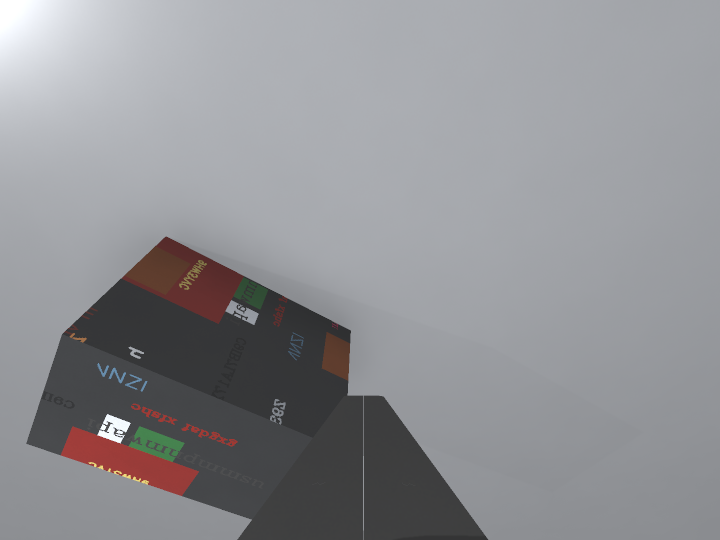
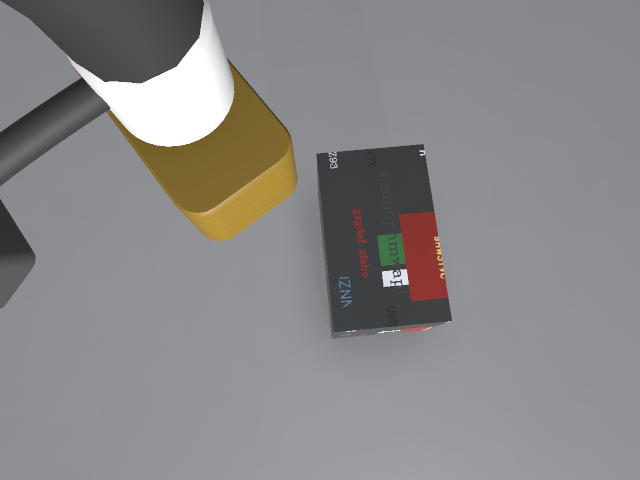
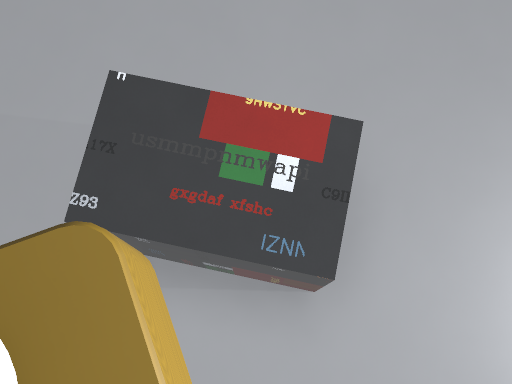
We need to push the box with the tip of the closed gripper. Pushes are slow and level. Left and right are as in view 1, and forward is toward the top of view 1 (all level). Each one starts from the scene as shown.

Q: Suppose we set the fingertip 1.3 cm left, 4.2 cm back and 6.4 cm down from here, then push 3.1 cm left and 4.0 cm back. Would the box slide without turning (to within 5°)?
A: No.

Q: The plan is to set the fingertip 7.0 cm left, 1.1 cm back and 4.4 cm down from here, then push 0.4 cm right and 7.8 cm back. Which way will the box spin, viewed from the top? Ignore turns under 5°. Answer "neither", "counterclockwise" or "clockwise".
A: clockwise

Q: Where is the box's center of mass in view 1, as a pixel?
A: (217, 377)
